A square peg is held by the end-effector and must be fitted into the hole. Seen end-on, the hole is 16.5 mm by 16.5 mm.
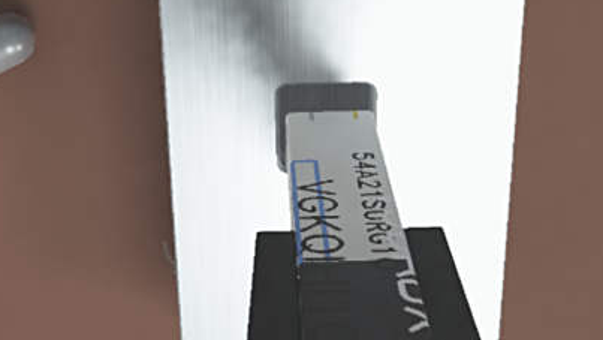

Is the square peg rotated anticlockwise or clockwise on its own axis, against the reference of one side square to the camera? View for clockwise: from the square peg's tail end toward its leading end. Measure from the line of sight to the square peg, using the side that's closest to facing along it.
Clockwise
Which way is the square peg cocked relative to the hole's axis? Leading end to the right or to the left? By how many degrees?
0°
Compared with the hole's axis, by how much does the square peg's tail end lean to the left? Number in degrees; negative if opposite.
0
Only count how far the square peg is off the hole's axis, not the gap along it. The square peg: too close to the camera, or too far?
Too far
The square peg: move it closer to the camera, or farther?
Closer
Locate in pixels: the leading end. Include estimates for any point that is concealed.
(329, 148)
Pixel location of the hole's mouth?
(326, 128)
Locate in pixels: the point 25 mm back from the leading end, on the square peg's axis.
(341, 226)
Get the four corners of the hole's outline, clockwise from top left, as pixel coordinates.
(278, 87), (374, 84), (372, 168), (280, 171)
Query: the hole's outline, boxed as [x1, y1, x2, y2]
[278, 84, 374, 171]
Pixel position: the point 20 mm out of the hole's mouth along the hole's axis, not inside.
(335, 186)
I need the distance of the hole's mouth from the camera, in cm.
17.8 cm
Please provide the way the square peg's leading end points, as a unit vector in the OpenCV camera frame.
[-0.01, -0.37, 0.93]
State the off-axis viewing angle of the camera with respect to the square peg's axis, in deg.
28
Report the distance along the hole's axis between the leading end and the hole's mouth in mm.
3 mm
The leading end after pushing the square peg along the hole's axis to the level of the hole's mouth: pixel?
(328, 139)
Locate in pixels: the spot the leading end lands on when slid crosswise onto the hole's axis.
(327, 137)
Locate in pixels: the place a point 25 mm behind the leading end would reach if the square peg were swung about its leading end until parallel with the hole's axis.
(341, 226)
